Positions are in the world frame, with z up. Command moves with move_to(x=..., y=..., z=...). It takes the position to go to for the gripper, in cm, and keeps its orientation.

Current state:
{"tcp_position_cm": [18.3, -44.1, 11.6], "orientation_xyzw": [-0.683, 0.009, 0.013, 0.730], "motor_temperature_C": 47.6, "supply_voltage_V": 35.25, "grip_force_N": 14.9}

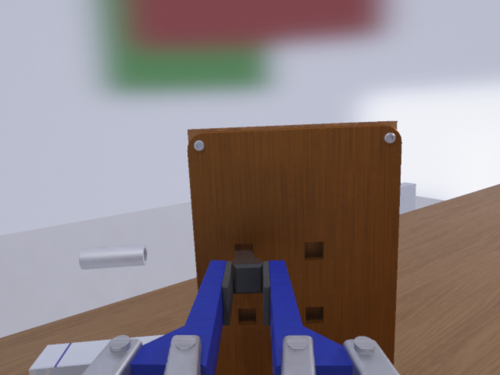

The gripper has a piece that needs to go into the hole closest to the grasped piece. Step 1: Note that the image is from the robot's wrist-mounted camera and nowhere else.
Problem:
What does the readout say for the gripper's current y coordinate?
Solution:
-44.1

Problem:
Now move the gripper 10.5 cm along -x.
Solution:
move_to(x=7.8, y=-44.1, z=11.6)
